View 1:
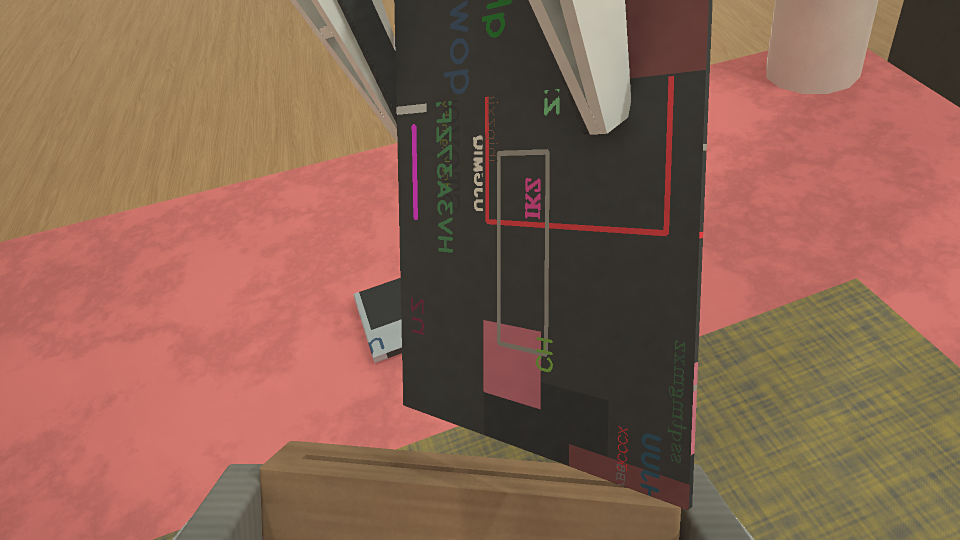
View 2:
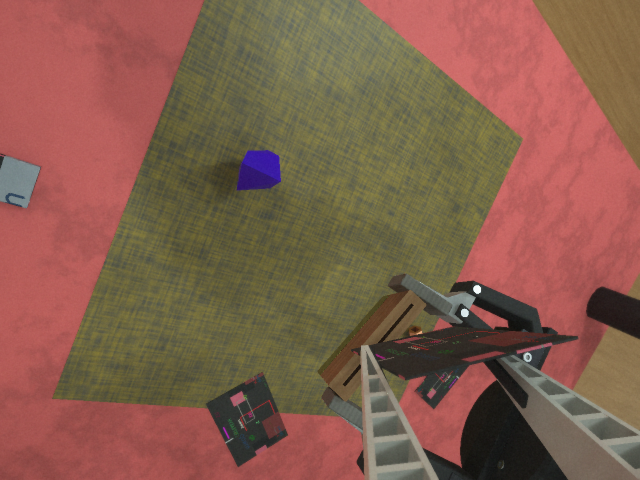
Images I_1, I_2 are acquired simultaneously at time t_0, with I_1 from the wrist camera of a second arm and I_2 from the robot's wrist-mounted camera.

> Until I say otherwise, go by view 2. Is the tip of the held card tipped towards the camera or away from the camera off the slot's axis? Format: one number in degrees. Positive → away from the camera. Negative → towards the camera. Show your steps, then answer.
Tip at (403, 338)
50 mm back along its center line: (443, 347)
If it were straight, that would be at (445, 344)
The difference has a component of 1.5 px towards the camera
At about 2.58 px/mm, that's 1.5 / 2.58 = 0.6 mm
Its tail end leans asin(0.6 / 50) = 1° that way, so its tip points away from the camera
Answer: 1
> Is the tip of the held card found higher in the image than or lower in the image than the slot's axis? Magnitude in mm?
higher, 4.6 mm
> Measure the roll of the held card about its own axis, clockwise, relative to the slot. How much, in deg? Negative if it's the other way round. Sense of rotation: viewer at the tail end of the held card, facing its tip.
35
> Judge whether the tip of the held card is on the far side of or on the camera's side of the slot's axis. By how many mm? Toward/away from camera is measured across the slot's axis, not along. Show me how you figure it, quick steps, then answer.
View 2: tip at (403, 338), slot at (379, 343)
View 1: tip at (521, 448), slot at (466, 471)
Let g be the gap along the axis, d the offset away from view 2's camera, and s the offset downward in view 2
s ≈ -4.6 mm
In view 2 it looks 11.1 mm out along the axis: 0.26 g + 0.96 d + 0.04 s = 11.1
In view 1 it looks 3.4 mm out along the axis: 0.91 g - 0.38 d - 0.16 s = 3.4
Solving: g = 7.0 mm, d = 9.8 mm
Answer: far side, 9.8 mm
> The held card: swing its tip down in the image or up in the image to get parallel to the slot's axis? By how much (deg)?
down, 1 deg
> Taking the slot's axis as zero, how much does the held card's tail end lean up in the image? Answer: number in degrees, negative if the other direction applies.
-1
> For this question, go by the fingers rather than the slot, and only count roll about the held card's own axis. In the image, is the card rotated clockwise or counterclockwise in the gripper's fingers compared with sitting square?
counterclockwise
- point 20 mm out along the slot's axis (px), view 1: (468, 349)
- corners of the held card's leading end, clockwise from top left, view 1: (408, 407), (412, 406), (681, 504), (677, 507)
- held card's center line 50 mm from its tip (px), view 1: (522, 101)
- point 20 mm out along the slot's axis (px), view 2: (390, 346)
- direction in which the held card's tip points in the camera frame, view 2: [-0.10, 0.18, 0.98]
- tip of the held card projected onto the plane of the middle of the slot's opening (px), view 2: (398, 337)
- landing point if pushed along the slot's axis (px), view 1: (520, 492)
